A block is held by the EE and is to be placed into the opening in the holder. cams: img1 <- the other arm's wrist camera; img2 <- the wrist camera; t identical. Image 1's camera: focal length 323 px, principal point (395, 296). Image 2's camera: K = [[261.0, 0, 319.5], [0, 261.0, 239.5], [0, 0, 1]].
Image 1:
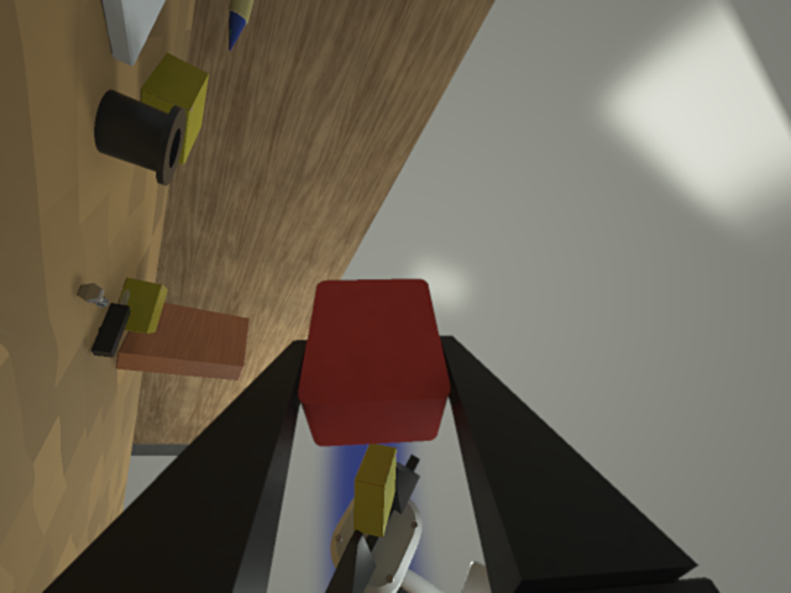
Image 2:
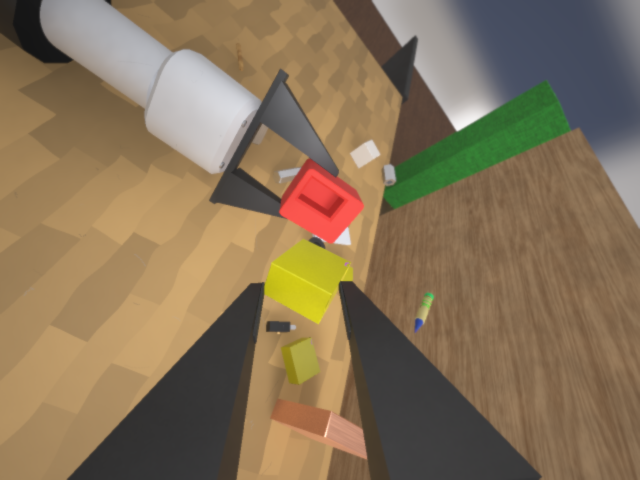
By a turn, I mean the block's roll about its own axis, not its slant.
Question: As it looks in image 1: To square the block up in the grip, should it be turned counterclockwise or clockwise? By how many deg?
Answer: clockwise, 20.0 degrees
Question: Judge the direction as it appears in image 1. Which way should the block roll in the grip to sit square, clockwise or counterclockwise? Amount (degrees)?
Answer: clockwise, 20.0 degrees
